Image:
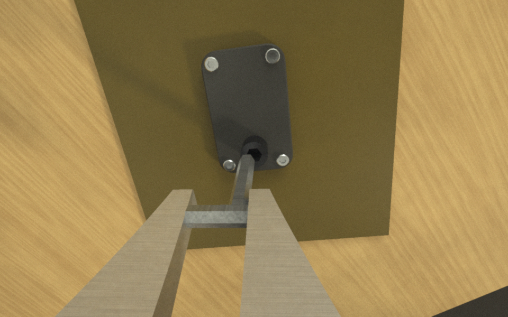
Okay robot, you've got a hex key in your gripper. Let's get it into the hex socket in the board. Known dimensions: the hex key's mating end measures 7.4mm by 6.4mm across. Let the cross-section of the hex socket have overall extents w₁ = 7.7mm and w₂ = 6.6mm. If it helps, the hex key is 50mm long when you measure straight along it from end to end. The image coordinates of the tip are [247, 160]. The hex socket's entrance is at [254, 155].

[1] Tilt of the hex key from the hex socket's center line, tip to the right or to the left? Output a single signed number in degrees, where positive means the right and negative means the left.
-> 0
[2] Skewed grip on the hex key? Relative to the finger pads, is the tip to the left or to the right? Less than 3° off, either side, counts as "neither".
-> neither
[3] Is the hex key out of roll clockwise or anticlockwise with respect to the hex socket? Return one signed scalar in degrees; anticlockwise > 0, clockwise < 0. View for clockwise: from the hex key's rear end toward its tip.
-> -5
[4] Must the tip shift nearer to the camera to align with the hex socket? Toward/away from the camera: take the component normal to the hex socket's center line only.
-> Yes
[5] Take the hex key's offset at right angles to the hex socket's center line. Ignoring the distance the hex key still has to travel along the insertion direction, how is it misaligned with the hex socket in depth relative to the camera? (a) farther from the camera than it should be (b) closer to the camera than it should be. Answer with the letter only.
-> a
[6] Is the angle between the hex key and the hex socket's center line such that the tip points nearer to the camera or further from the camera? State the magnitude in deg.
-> 0°
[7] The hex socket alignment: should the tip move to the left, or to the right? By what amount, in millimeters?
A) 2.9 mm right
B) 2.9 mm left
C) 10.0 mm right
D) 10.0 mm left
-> A
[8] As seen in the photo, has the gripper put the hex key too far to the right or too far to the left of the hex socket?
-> It has put it too far to the left.
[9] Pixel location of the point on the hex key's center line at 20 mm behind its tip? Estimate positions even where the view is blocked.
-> [243, 179]
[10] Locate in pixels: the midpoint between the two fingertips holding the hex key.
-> [222, 196]
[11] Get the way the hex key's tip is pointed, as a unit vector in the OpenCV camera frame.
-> [0.05, -0.38, 0.92]
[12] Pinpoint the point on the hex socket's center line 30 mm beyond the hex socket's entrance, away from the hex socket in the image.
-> [250, 185]
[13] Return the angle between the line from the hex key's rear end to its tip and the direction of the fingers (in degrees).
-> 17
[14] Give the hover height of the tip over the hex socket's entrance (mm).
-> 0.2
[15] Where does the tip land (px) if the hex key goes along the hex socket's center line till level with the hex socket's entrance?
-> [247, 160]
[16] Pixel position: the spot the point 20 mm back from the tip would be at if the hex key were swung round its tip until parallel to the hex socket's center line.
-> [243, 179]
